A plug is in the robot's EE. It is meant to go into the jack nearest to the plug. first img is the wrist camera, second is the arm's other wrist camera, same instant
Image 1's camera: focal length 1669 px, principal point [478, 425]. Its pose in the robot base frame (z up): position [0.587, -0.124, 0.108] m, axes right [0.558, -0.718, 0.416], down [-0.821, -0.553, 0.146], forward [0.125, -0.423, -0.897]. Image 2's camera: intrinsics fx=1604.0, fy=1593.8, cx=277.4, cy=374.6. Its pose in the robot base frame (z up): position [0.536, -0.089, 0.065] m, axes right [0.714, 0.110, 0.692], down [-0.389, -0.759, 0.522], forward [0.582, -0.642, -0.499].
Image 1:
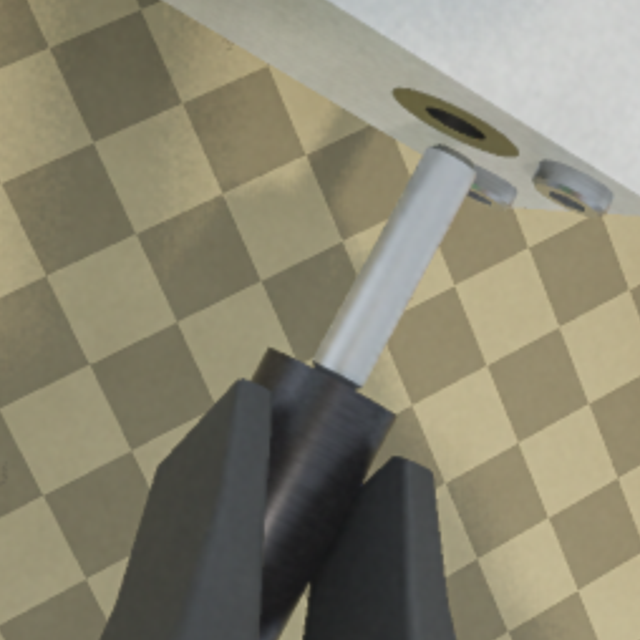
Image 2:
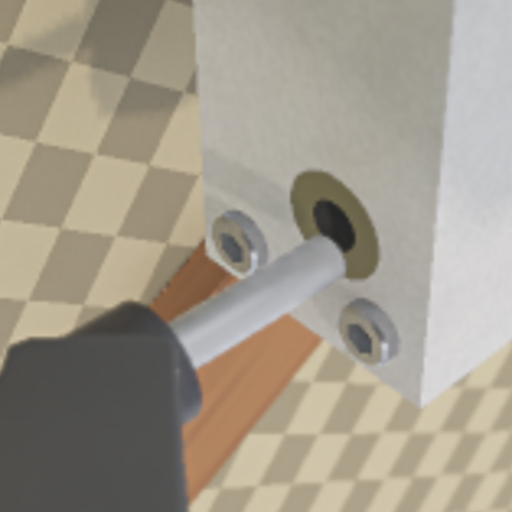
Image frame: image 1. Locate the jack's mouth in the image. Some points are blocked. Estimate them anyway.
[455, 123]
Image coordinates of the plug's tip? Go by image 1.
[455, 154]
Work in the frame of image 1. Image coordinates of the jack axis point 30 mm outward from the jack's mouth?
[268, 504]
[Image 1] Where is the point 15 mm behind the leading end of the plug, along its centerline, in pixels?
[353, 343]
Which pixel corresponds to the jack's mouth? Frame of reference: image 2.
[334, 225]
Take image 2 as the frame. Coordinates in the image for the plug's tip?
[332, 254]
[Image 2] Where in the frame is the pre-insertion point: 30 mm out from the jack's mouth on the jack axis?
[36, 419]
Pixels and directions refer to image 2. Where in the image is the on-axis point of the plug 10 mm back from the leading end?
[237, 312]
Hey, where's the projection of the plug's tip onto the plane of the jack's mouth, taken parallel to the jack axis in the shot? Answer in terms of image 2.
[353, 240]
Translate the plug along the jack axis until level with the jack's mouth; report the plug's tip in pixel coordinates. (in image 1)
[470, 123]
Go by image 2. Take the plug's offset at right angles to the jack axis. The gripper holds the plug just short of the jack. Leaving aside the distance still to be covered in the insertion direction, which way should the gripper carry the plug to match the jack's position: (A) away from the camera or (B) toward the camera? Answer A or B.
A
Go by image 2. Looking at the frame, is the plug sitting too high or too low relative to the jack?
Too low
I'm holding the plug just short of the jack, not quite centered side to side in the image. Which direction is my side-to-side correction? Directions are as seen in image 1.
Leftward.
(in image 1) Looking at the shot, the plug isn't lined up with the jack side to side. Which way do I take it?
Left
